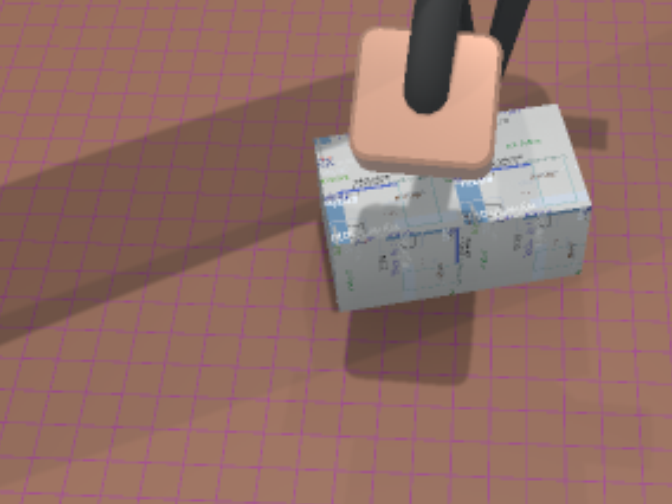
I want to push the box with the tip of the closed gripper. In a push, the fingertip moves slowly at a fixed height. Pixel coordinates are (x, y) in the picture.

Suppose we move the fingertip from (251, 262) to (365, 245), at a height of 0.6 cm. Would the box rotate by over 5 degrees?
No.
